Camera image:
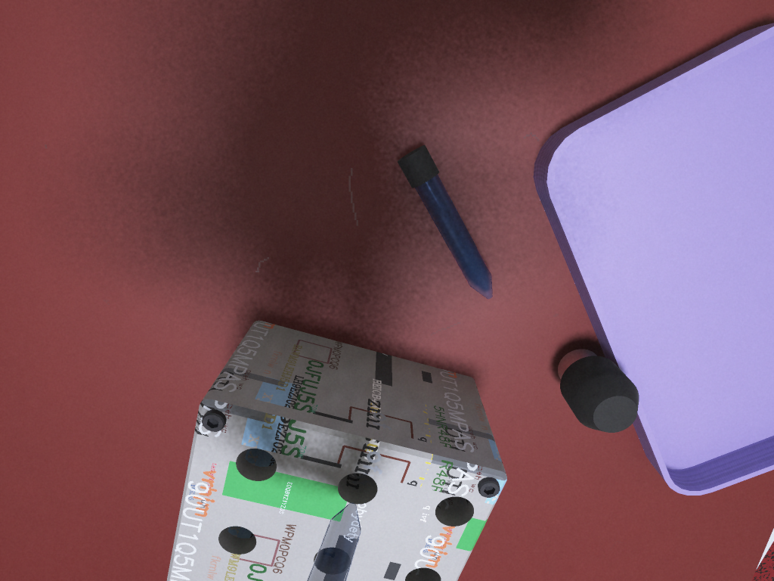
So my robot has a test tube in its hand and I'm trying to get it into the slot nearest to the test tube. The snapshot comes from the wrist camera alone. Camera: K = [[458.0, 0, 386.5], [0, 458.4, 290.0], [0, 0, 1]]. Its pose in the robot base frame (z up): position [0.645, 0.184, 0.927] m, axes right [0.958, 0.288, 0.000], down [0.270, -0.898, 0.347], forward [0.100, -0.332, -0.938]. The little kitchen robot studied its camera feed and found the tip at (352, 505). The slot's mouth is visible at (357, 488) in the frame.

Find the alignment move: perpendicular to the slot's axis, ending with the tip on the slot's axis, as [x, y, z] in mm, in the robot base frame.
[1.2, -0.5, 0.0]
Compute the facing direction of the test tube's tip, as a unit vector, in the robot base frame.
[0.19, 0.01, -0.98]
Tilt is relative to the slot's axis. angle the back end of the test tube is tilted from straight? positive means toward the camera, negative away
+1.7°
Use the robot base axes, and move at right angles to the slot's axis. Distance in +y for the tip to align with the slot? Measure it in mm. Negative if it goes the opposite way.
-1
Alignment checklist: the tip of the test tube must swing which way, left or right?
left
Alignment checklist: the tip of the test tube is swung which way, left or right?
right
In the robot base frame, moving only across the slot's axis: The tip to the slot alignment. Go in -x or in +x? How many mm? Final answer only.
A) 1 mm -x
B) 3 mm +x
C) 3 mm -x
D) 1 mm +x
D
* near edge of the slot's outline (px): (359, 473)
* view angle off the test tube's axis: 45.0°
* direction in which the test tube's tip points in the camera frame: [0.18, -0.30, 0.94]
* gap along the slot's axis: 8 mm
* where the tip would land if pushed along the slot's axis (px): (354, 486)
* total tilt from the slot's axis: 10.9°
